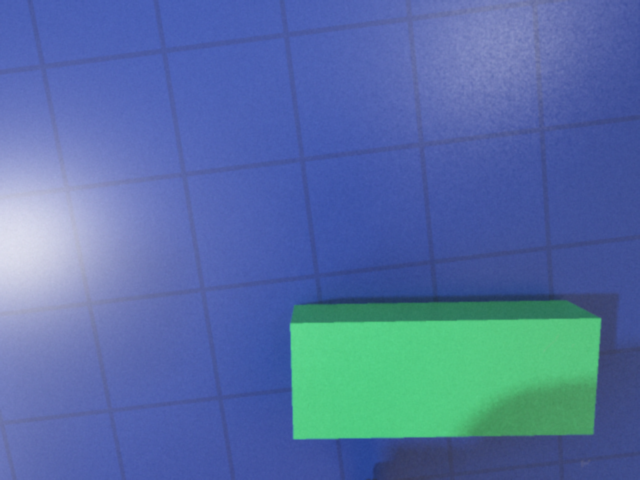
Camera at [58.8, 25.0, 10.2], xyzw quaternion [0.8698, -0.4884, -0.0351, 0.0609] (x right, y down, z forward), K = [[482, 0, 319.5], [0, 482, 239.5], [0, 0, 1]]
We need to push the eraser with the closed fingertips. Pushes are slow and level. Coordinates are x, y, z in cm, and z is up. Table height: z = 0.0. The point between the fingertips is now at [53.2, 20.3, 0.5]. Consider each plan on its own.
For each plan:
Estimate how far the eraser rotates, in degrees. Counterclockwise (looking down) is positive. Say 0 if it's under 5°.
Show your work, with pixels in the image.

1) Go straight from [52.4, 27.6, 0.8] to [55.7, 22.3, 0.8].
Center of mass: [436, 366]
Path: [51, 375] to [355, 370]
The line of the push goes through the center of mass.
That leaves almost no lever to turn it.
Answer: 0

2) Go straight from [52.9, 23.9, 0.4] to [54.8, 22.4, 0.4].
Center of mass: [436, 366]
Path: [224, 434] to [329, 398]
The line of the push goes through the center of mass.
That leaves almost no lever to turn it.
Answer: 0
